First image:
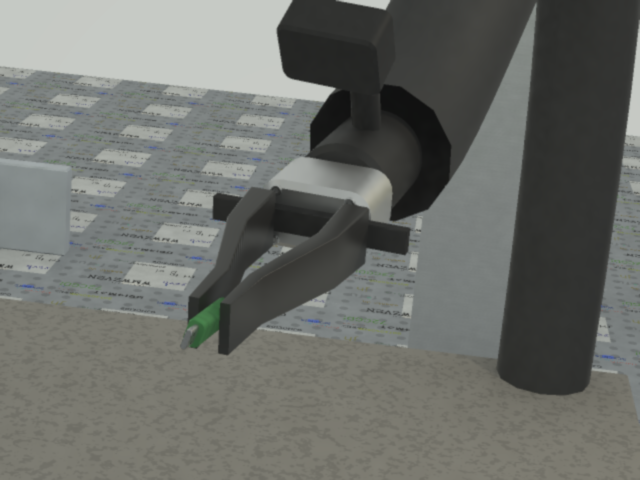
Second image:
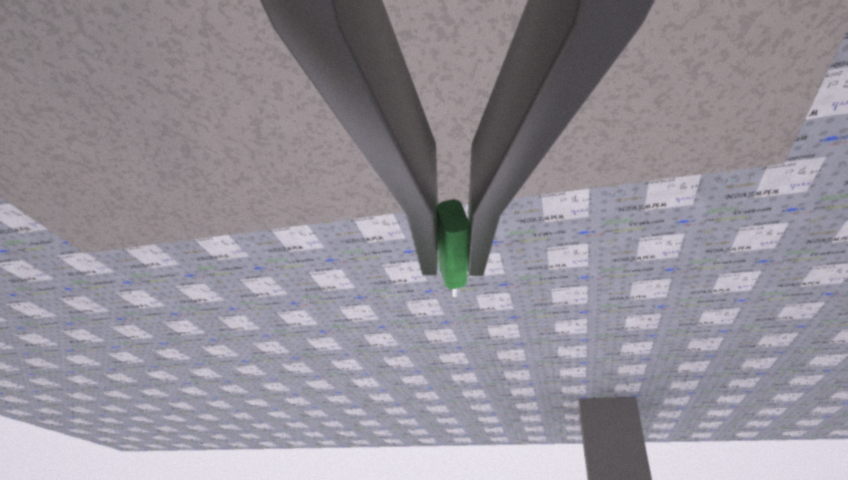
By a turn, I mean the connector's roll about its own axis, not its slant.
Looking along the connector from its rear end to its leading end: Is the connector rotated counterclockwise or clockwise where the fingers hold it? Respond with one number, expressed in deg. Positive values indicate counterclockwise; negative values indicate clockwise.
17

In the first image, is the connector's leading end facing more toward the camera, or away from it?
Toward
